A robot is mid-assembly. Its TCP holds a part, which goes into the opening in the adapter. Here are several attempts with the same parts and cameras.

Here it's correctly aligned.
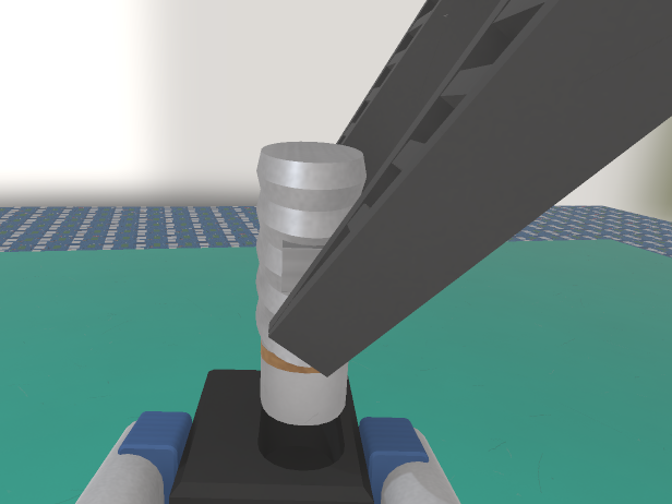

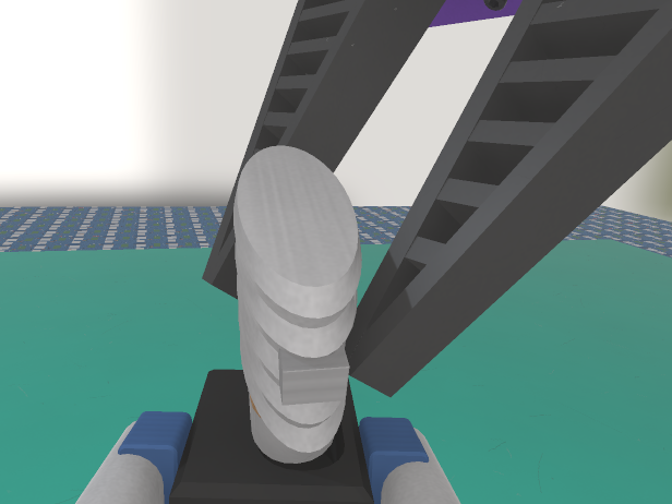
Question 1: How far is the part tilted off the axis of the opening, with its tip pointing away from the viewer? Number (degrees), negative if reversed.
18
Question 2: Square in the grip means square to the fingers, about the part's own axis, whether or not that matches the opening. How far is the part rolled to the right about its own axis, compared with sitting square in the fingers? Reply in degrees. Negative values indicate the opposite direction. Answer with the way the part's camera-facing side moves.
-27
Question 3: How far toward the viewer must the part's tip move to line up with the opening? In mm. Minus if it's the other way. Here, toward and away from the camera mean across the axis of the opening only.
-0.2
